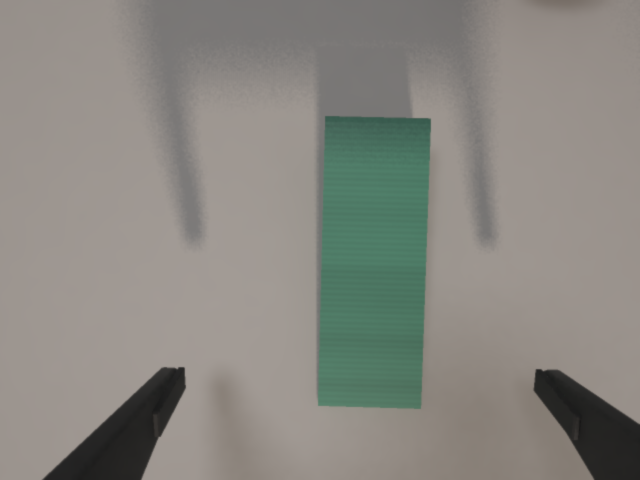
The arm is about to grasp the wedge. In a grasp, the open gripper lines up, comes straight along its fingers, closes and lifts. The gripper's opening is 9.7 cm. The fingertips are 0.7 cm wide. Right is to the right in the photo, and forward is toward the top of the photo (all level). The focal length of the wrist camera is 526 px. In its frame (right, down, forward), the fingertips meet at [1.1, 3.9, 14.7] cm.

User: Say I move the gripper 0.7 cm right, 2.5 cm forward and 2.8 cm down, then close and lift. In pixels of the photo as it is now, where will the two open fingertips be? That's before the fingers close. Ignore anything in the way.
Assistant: [231, 297] and [515, 298]

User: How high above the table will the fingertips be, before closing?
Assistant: 0.7 cm

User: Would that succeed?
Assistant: Yes.

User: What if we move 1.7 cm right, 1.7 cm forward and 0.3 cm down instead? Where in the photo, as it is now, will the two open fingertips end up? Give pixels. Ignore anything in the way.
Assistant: [251, 315] and [585, 317]
